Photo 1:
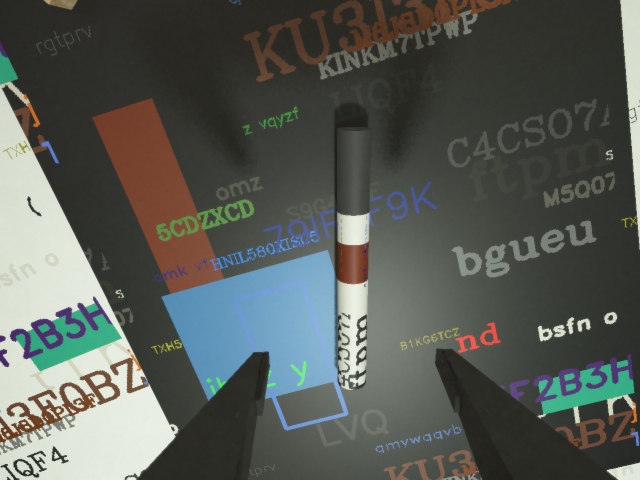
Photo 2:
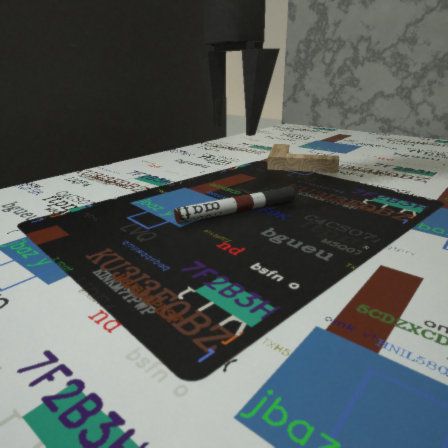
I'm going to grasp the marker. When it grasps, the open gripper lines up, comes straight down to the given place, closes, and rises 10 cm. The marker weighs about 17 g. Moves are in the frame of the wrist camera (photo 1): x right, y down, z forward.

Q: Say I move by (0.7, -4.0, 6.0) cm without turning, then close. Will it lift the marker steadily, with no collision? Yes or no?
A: No

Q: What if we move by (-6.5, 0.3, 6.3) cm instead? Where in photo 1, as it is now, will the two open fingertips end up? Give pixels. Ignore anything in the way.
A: (152, 333) and (275, 331)

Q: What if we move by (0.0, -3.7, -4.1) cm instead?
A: (254, 264) and (470, 261)

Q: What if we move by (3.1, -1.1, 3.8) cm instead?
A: (347, 313) and (483, 311)
